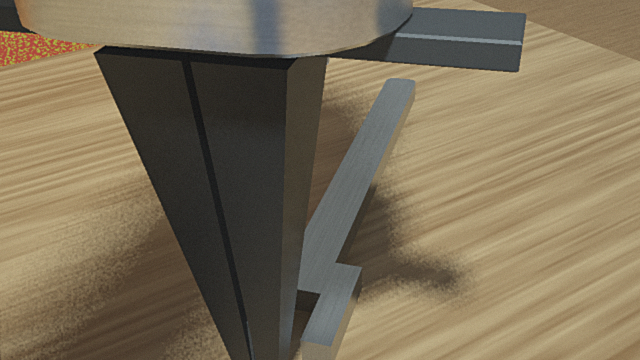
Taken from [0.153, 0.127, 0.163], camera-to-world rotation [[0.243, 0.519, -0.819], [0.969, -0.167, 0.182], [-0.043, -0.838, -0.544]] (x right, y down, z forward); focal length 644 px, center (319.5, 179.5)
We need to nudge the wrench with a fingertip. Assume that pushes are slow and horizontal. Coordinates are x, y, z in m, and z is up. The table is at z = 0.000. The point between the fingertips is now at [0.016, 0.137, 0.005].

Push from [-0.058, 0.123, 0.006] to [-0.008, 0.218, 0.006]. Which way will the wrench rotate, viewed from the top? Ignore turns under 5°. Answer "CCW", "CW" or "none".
CCW
